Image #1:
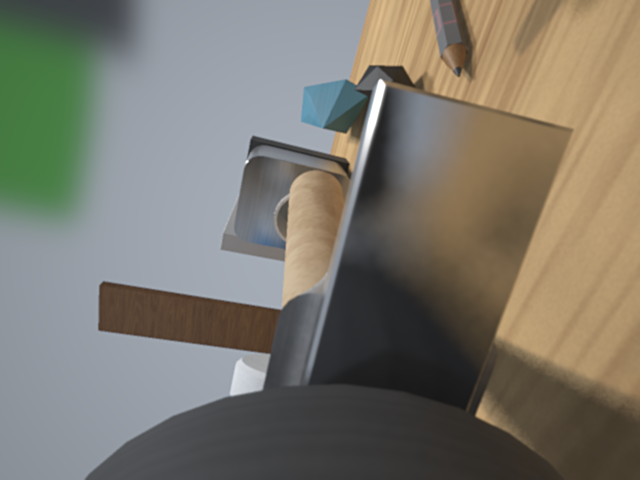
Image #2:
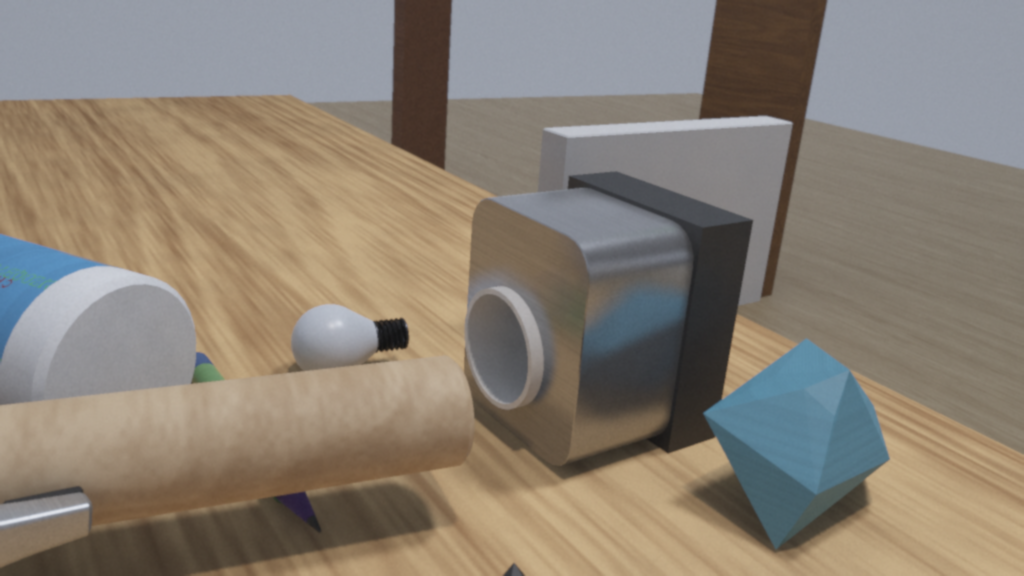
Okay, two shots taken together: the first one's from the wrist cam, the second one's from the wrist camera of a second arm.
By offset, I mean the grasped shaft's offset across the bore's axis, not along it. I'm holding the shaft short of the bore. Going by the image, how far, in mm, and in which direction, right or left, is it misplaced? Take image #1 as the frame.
10.8 mm, right
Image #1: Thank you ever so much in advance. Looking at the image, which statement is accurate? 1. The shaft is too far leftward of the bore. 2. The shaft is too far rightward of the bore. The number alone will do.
2
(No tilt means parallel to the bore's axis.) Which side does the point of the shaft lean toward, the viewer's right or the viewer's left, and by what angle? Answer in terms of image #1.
The viewer's right, 4°
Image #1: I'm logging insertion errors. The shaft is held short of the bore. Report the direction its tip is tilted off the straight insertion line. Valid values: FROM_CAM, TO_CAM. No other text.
TO_CAM
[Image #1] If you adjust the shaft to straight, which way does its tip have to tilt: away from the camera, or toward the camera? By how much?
Away from the camera, 11 degrees
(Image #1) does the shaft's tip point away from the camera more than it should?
no
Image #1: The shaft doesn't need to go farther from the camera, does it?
Yes, it does.
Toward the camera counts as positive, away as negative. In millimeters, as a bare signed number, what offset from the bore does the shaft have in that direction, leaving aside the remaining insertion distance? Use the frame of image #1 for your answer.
26.0
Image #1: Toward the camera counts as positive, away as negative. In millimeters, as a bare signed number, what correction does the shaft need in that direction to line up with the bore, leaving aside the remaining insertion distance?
-26.0
